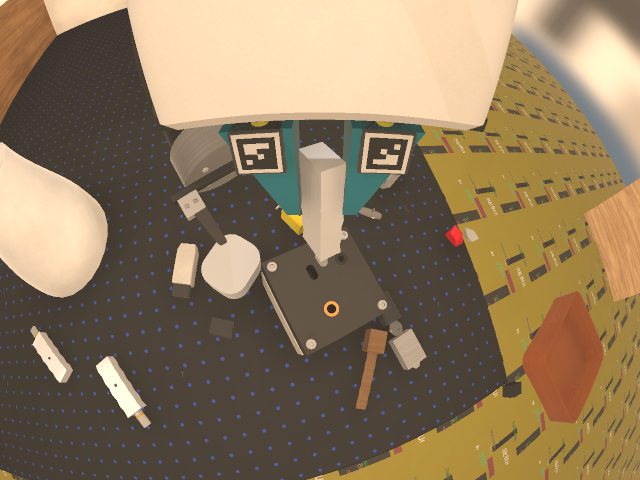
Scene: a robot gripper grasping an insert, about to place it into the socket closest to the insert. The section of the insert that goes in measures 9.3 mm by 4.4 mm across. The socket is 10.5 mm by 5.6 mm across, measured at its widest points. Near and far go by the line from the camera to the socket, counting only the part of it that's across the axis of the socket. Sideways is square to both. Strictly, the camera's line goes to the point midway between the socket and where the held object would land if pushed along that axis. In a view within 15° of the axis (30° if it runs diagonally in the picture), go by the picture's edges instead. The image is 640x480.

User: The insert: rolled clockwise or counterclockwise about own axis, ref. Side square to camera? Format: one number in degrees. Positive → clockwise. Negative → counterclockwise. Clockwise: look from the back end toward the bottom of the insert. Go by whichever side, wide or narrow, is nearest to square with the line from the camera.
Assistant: -31

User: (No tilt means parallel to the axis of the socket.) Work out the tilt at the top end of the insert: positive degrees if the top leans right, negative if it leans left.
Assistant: -16°

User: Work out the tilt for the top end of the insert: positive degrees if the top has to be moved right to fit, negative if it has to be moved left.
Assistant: +16°

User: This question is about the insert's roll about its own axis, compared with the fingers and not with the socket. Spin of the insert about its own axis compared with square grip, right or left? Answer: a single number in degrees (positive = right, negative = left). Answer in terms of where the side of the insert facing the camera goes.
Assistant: 30

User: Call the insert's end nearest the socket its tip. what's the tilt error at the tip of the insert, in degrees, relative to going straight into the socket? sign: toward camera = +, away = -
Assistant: +11°

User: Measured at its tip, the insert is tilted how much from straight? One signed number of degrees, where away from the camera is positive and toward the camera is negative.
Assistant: -11°

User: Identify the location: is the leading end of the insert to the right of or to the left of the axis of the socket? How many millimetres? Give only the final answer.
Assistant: 1.2 mm right

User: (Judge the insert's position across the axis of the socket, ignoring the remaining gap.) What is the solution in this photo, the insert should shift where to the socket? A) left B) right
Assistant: A

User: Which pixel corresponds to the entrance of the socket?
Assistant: (312, 272)

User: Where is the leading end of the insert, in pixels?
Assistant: (321, 260)

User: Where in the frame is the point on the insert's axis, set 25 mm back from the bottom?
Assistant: (321, 231)

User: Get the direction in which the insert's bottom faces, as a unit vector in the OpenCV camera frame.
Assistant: [0.00, 0.62, 0.78]

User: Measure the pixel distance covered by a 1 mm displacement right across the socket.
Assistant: 1.5

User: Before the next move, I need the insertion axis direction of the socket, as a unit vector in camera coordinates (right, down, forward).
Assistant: [-0.17, 0.37, 0.92]

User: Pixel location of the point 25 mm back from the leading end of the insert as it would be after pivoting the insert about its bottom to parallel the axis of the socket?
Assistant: (330, 245)

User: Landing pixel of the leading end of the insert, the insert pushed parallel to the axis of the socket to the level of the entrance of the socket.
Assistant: (313, 274)

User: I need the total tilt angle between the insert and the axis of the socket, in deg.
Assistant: 19
